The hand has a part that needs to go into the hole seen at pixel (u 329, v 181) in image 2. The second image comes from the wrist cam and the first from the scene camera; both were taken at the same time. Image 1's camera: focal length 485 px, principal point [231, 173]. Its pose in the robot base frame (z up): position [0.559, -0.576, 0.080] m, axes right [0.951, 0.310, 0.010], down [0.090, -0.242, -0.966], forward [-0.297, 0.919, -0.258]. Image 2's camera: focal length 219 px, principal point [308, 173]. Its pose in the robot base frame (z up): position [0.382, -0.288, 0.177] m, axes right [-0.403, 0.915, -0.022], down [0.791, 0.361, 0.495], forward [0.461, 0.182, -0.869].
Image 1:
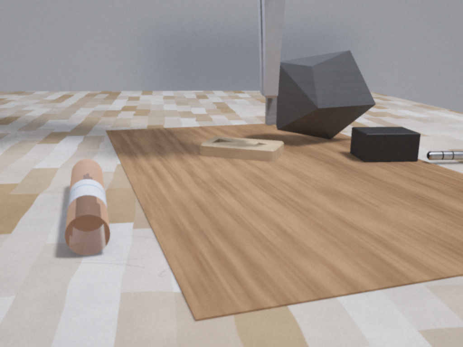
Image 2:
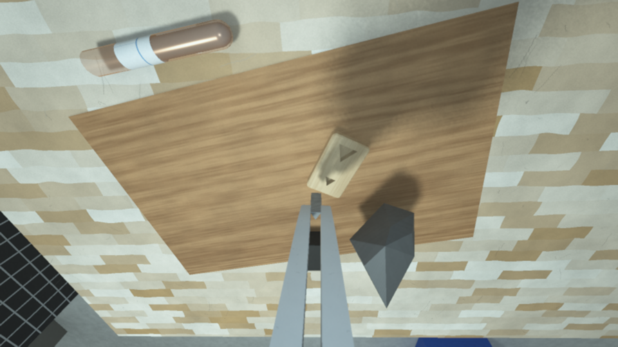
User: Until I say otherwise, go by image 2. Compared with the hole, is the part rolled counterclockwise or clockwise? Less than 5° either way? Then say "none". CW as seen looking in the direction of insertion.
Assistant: Counterclockwise
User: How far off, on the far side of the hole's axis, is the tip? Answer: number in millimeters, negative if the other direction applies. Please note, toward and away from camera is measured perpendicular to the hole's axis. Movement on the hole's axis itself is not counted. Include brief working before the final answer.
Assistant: Image 2: tip at [316, 195], hole at [329, 181]
Image 1: tip at [269, 124], hole at [260, 143]
Let g be the gap along the axis, d the offset away from image 2's camera, and s the offset to the right in image 2
s ≈ -12.2 mm
In image 2 it looks 10.6 mm out along the axis: 0.53 g + 0.85 d + 0.05 s = 10.6
In image 1 it looks 13.9 mm out along the axis: 0.98 g + 0.05 d + 0.19 s = 13.9
Solving: g = 16.4 mm, d = 3.0 mm
So: +3.0
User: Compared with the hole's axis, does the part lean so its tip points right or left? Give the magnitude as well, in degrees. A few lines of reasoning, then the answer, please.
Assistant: Tip at [316, 195]
20 mm back along its center line: [315, 209]
If it were straight, that would be at [316, 210]
The difference has a component of 0.6 px left
At about 1.31 px/mm, that's 0.6 / 1.31 = 0.5 mm
Its tail end leans asin(0.5 / 20) = 1° that way, so its tip points right
So: Right, 1°
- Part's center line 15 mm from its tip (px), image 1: [269, 103]
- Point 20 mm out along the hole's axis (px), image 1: [261, 117]
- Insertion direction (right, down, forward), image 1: [-0.01, 0.97, 0.26]
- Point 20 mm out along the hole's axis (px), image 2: [330, 193]
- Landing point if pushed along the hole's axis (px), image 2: [316, 184]
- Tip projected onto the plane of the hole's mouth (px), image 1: [268, 147]
